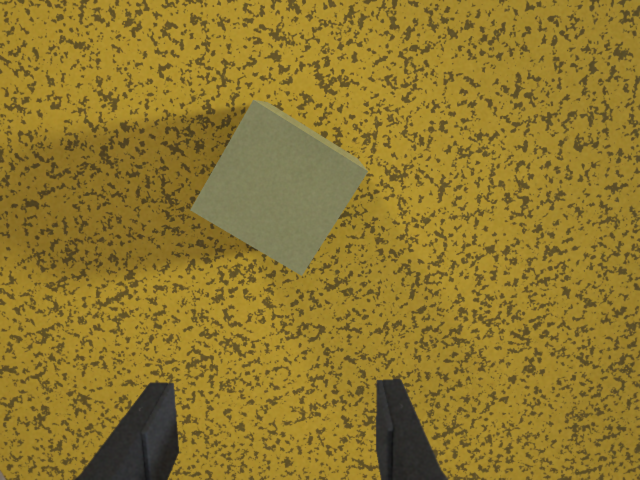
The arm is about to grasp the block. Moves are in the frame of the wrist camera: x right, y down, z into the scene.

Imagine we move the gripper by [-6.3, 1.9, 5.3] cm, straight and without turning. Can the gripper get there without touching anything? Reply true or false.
true

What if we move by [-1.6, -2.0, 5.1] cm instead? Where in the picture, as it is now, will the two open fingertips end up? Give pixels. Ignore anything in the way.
[167, 299] and [306, 297]

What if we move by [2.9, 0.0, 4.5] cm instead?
[315, 368] and [460, 366]
